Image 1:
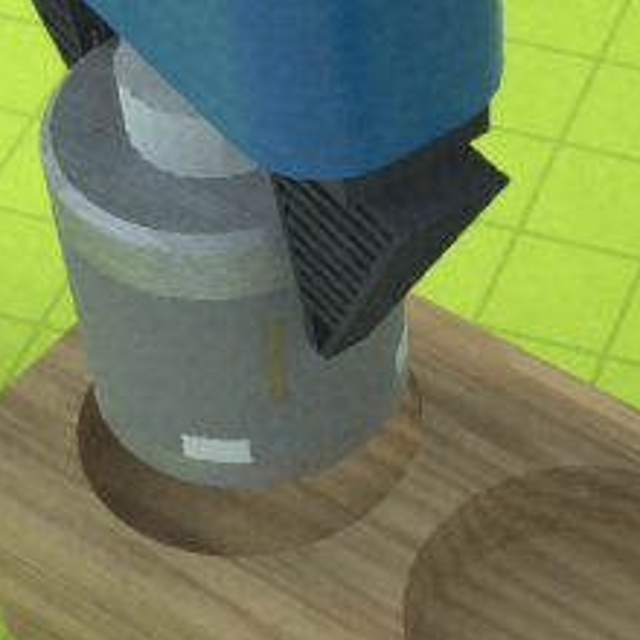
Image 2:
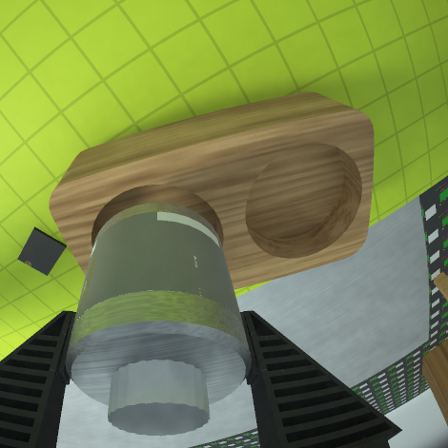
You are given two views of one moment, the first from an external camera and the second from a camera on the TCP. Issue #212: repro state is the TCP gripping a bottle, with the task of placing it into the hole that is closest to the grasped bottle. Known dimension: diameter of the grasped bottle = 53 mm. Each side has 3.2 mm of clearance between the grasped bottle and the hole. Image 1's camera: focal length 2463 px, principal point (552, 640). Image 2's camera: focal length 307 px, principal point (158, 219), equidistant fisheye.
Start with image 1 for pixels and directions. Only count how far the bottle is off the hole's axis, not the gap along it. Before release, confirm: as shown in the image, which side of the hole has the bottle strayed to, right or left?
Right
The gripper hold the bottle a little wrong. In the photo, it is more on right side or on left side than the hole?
Right side
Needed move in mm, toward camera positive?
1 mm
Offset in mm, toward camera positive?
-1 mm
